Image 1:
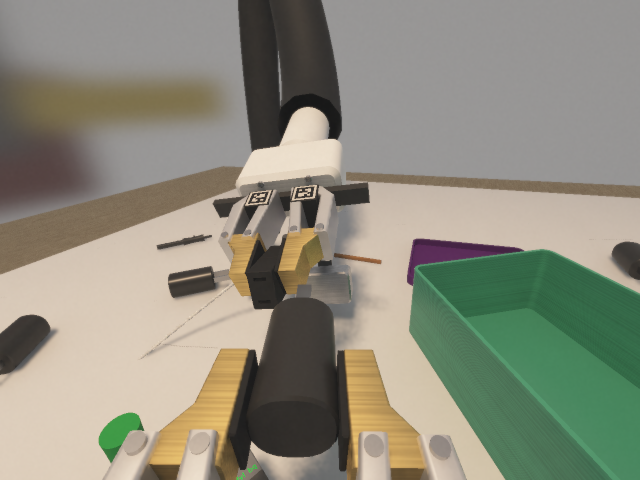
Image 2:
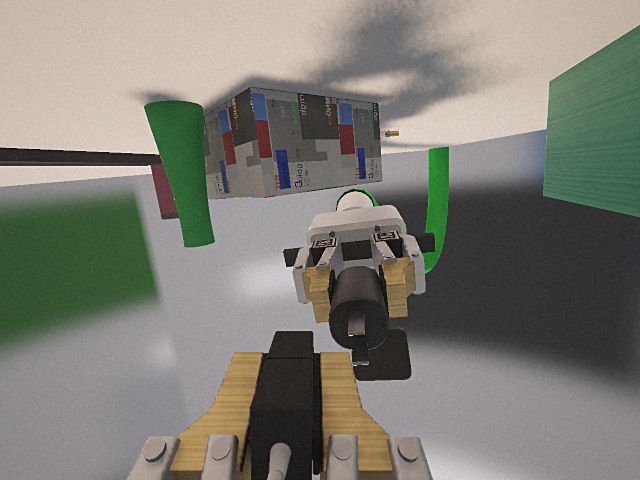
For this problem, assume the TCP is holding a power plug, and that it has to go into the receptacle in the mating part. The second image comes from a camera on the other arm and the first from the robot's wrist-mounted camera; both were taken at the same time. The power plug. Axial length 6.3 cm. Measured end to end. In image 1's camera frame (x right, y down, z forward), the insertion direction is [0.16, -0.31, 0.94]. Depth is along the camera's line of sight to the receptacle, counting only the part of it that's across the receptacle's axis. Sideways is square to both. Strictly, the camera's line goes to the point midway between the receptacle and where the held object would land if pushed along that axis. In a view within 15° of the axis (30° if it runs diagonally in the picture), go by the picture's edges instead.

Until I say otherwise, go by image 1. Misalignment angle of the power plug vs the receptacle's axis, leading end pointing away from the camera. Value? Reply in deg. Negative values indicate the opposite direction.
-1
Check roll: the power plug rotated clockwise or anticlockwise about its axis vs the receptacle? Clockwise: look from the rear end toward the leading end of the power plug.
Clockwise
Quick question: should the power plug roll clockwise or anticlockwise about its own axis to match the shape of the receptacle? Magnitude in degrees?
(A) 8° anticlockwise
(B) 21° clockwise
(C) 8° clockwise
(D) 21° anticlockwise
A
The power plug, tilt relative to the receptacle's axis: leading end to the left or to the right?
Left
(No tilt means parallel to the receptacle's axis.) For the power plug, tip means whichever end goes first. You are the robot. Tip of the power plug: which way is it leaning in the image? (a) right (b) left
b
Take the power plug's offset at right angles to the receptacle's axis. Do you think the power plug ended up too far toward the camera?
Yes
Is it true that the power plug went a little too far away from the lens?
No
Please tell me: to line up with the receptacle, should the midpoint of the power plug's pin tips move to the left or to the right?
Left
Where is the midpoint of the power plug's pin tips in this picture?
[305, 296]
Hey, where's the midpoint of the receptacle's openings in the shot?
[262, 290]
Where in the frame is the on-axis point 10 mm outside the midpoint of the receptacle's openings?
[255, 301]
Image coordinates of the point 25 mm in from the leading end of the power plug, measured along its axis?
[301, 334]
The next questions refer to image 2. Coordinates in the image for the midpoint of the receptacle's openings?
[294, 359]
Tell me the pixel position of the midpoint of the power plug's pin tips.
[358, 349]
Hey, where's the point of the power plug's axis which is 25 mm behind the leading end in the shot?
[358, 317]
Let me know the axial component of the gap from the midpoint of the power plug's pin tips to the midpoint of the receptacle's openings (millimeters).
6 mm
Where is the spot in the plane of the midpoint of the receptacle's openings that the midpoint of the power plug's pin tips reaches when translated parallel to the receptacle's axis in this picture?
[361, 357]
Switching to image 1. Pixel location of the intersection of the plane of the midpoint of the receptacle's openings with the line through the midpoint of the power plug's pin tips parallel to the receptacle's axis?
[307, 290]
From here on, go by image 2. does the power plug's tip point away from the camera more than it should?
yes
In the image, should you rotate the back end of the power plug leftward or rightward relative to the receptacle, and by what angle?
Leftward, 8°
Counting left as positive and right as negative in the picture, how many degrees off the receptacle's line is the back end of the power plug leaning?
-8°
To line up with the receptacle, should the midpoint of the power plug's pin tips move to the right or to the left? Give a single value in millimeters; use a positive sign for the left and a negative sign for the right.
24
